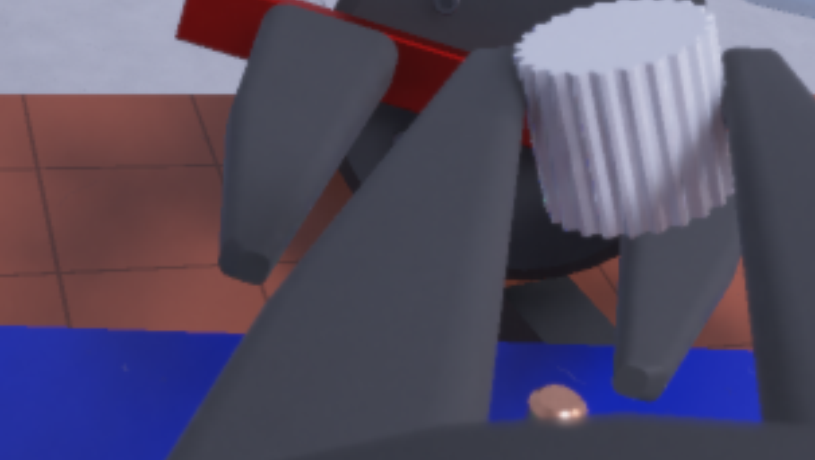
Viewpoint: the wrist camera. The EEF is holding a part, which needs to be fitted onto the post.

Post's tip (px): [559, 398]
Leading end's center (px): [642, 189]
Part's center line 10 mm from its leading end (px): [626, 102]
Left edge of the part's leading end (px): [554, 198]
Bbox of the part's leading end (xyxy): [553, 149, 731, 234]
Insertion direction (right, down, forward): [-0.23, 0.88, 0.42]
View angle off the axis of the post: 53°
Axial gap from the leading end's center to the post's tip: 28 mm
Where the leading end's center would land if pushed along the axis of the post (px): [583, 405]
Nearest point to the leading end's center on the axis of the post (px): [617, 183]
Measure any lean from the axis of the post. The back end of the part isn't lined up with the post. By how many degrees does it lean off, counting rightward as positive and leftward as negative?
-23°
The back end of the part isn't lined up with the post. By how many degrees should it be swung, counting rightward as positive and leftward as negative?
+23°
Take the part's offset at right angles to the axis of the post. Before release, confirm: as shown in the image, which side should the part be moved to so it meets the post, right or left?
Left
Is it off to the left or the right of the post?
right
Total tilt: 23°
